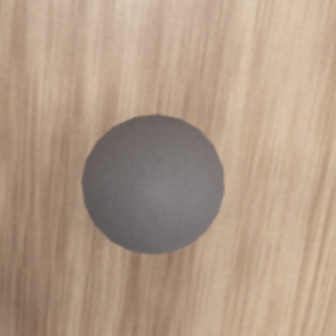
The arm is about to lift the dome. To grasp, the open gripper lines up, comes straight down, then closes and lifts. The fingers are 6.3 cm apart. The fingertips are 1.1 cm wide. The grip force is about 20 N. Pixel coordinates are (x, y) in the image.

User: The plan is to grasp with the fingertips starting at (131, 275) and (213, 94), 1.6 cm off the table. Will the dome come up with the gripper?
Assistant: No
